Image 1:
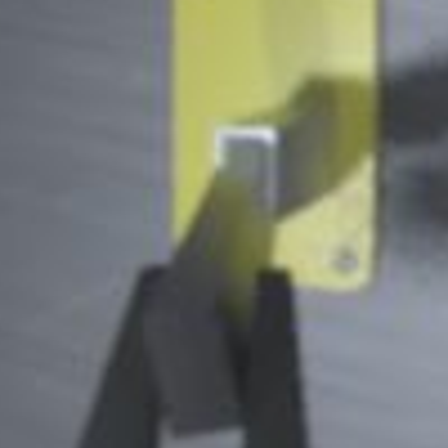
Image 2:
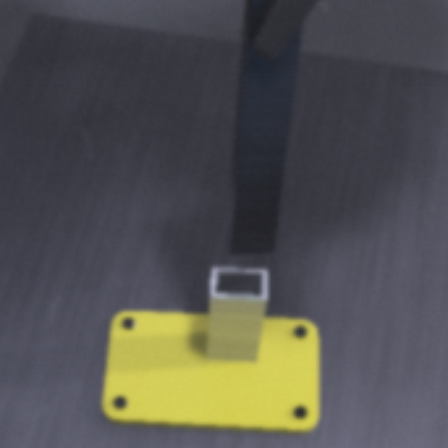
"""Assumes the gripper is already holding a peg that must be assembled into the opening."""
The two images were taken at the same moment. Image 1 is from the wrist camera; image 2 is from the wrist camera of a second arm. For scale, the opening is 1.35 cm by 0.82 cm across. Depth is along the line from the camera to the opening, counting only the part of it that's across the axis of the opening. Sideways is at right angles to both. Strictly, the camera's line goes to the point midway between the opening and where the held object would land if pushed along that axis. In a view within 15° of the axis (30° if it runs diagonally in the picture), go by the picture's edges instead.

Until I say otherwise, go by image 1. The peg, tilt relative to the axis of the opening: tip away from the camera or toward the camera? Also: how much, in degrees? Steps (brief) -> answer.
Tip at (247, 200)
50 mm back along its center line: (218, 292)
If it were straight, that would be at (83, 277)
The difference has a component of 105.2 px toward the camera
At about 7.44 px/mm, that's 105.2 / 7.44 = 14.1 mm
Its rear end leans asin(14.1 / 50) = 16° that way, so its tip points away from the camera
Answer: away, 16°
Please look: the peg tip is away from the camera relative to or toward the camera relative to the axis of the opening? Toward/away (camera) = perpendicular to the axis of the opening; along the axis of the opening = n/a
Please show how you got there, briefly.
Image 1: tip at (247, 200), opening at (245, 175)
Image 2: tip at (249, 247), opening at (239, 283)
Let g be the gap along the axis, d the offset away from image 1's camera, and s the offset downward in image 1
s ≈ 3.7 mm
In image 1 it looks 1.3 mm out along the axis: 0.42 g + 0.91 d - 0.02 s = 1.3
In image 2 it looks 9.9 mm out along the axis: 0.63 g - 0.68 d + 0.39 s = 9.9
Solving: g = 10.0 mm, d = -3.1 mm
Answer: toward
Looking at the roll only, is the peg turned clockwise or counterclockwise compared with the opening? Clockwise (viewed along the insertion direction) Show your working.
Across its tip, its midline runs from (224, 204) to (269, 196)
Matched to the opening, that would run from (224, 200) to (270, 200)
So it's rolled about 11° counterclockwise
Answer: counterclockwise
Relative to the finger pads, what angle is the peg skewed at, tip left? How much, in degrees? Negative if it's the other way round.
+1
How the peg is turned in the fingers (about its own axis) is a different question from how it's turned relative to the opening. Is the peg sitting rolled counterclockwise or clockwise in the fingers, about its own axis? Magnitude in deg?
counterclockwise, 11°
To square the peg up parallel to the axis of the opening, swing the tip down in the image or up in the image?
down
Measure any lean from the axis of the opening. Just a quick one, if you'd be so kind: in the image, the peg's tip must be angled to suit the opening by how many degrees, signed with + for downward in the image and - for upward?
+9°
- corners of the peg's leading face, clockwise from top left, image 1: (216, 166), (261, 157), (277, 234), (232, 242)
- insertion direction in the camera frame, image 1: [0.30, -0.06, 0.95]
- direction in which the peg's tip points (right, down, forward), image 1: [-0.03, -0.08, 1.00]
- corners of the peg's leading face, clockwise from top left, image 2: (225, 241), (268, 239), (273, 252), (229, 255)
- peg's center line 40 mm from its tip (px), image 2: (264, 101)
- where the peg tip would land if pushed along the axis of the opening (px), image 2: (246, 270)
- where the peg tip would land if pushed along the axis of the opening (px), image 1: (271, 189)
